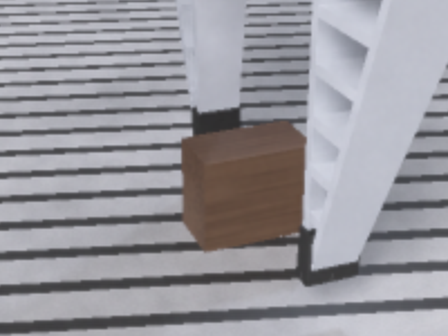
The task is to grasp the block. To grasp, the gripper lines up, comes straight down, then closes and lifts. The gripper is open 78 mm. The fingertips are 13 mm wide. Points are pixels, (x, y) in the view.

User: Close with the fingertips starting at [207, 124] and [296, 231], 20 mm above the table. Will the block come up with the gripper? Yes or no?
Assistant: Yes
